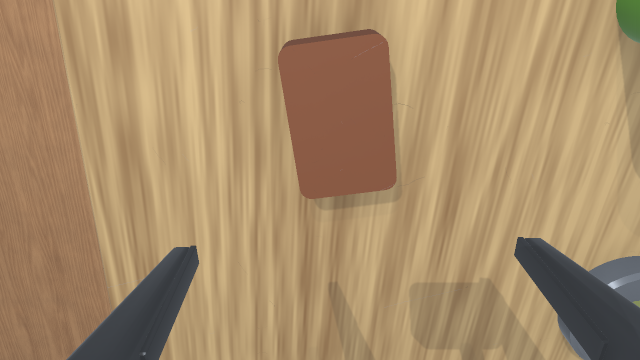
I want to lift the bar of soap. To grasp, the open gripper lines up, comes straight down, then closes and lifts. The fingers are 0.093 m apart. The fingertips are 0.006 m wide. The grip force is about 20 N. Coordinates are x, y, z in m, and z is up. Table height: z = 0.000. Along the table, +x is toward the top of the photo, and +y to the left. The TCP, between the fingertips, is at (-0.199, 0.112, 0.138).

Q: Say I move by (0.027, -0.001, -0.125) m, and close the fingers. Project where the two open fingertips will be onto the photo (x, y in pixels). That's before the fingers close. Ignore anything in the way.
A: (253, 77) and (426, 72)

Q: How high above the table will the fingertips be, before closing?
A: 0.013 m

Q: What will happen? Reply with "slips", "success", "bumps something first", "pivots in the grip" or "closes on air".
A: success
